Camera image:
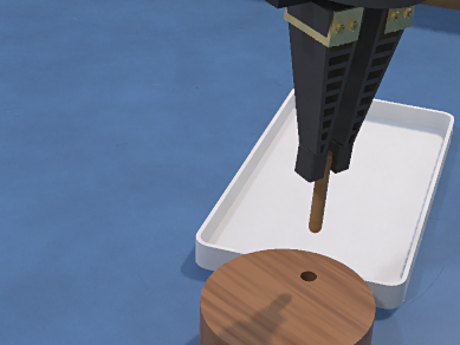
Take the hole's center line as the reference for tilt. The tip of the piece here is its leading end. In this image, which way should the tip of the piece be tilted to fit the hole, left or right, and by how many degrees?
Right, 2 degrees

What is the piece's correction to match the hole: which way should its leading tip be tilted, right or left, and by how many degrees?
Right, 2 degrees

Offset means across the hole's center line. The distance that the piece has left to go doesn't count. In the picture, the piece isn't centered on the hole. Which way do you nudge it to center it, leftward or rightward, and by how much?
Leftward, 1.0 mm
